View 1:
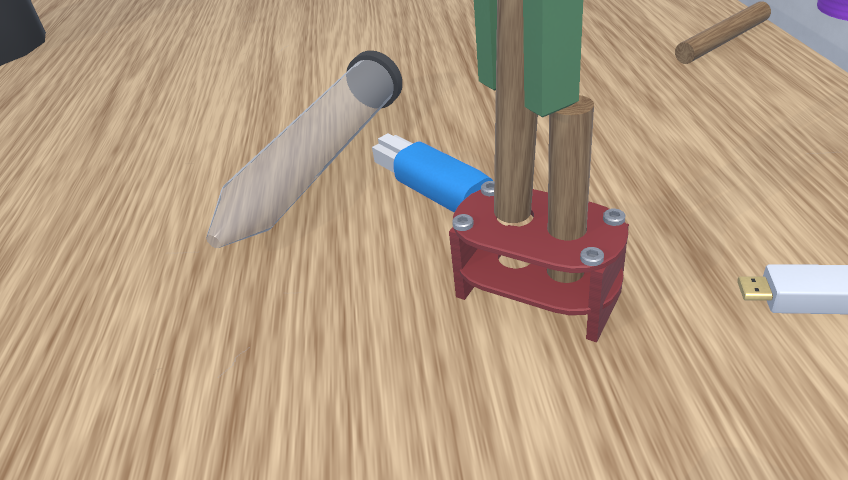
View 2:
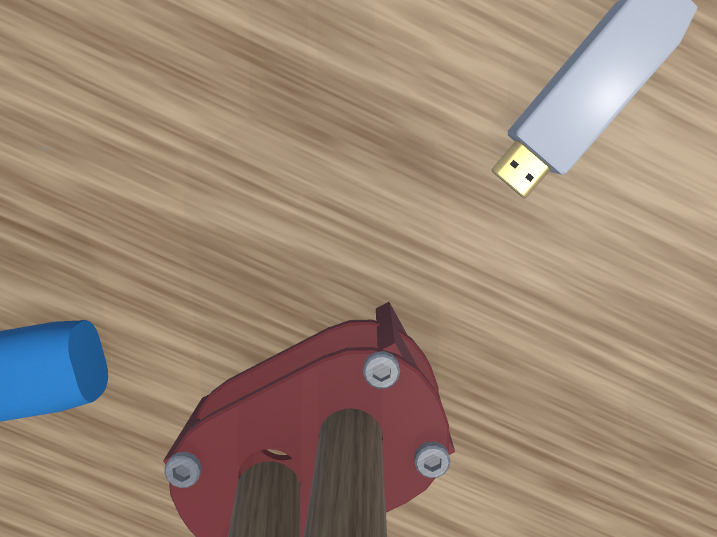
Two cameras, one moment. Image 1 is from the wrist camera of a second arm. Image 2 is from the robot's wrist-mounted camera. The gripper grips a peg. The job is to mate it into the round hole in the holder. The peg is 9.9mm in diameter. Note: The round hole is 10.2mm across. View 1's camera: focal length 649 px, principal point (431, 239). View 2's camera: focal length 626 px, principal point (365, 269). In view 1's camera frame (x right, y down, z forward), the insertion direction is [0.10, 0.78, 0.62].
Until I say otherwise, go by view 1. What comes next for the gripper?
Tilt the peg's back end 3° left and 5° to the far side, pivoting on its tip. Move the peg 0.6 mm right and 0.6 mm to the far side. Then guide it straight in.

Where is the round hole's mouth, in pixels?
(514, 215)

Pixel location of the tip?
(512, 210)

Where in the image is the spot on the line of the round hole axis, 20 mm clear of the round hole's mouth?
(513, 151)

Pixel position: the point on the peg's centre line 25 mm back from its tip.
(515, 132)

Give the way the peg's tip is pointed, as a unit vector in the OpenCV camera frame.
[0.06, 0.72, 0.69]

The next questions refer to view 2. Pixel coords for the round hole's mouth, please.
(269, 478)

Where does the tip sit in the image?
(268, 489)

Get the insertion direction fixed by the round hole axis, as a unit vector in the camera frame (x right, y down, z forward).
[0.00, -0.21, 0.98]

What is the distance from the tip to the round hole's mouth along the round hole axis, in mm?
2.0

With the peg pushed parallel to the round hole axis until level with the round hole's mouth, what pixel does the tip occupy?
(270, 483)

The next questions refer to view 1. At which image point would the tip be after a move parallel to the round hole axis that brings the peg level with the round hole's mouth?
(512, 216)
